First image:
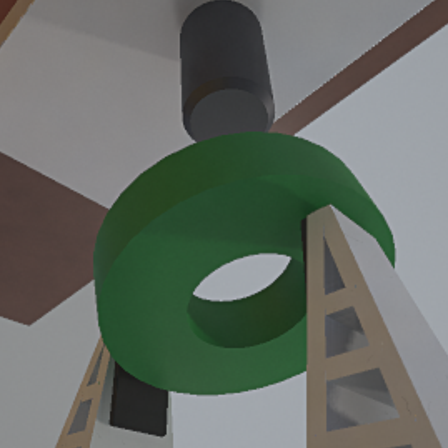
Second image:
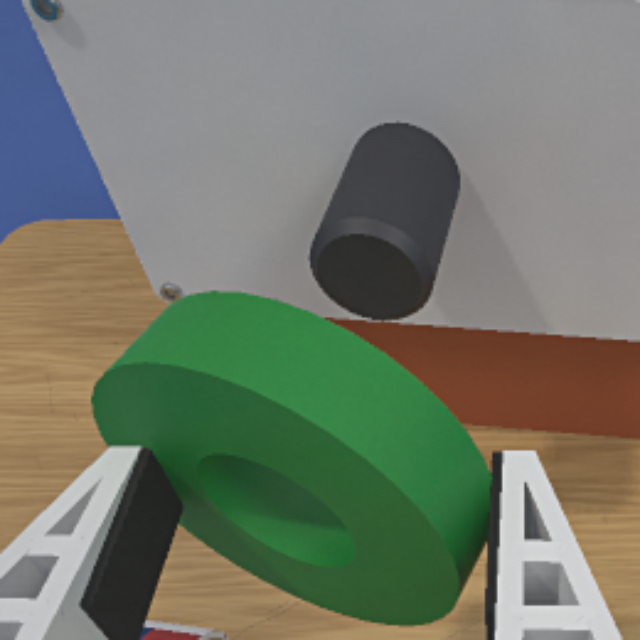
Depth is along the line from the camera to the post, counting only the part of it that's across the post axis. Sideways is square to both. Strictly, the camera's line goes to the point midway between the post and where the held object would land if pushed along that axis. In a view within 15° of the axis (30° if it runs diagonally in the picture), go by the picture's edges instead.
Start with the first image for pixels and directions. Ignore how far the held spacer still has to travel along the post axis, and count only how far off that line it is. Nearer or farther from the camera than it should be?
farther

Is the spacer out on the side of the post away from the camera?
Yes

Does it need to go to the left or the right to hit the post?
right

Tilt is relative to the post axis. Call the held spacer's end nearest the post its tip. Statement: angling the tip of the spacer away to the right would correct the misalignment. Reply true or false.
true

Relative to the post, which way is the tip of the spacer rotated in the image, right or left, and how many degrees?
Left, 11 degrees

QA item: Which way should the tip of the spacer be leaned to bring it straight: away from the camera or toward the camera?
The tip should be leaned 12° toward the camera.
